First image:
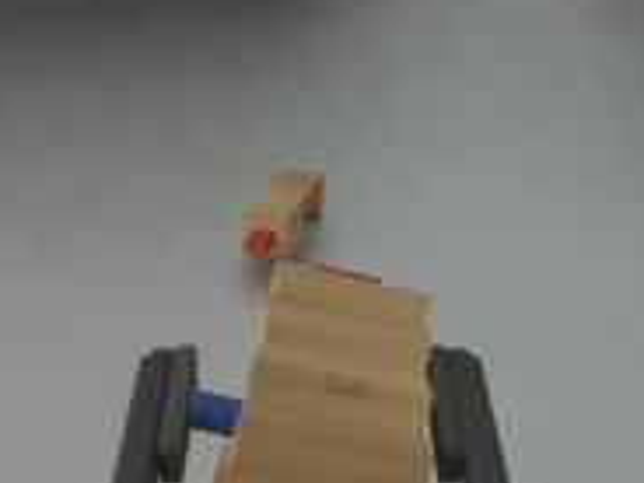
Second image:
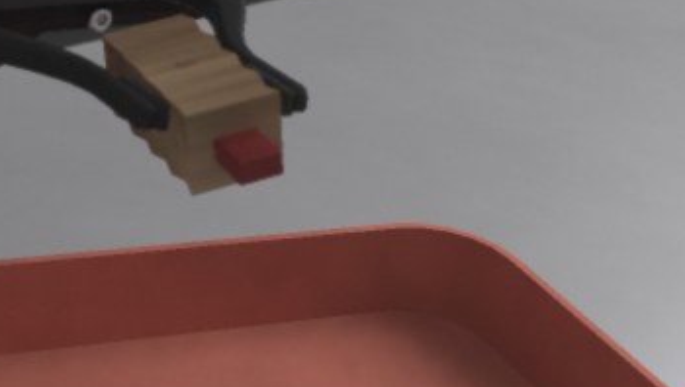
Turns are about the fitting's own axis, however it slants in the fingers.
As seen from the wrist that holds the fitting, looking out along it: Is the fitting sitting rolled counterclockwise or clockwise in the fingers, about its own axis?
Clockwise
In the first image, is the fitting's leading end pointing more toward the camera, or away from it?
Away
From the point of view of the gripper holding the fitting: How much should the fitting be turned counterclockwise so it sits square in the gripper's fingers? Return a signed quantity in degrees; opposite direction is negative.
12
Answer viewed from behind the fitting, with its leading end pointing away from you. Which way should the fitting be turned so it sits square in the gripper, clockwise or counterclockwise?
Counterclockwise
